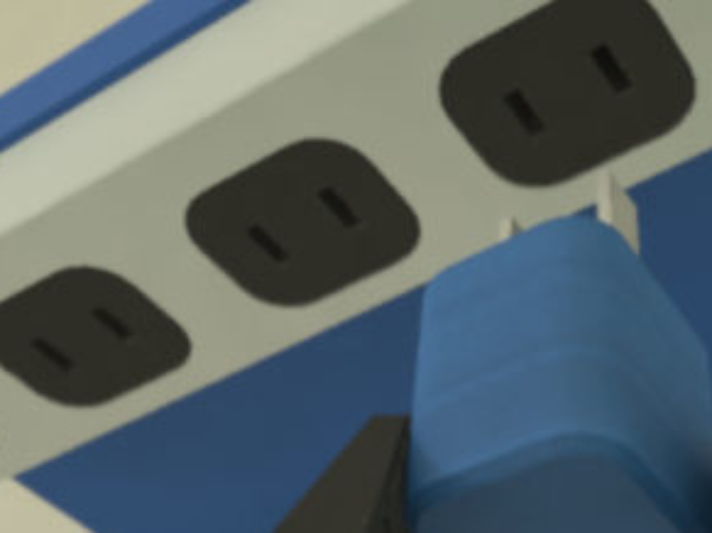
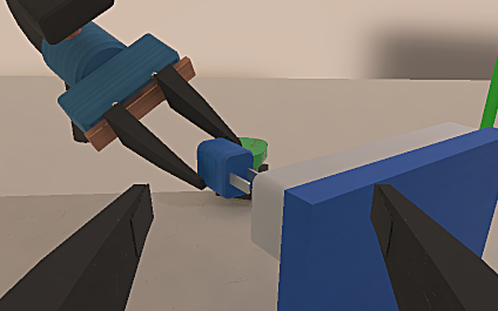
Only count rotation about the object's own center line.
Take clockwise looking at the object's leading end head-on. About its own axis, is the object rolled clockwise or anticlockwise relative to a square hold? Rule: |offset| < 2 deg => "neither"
Clockwise
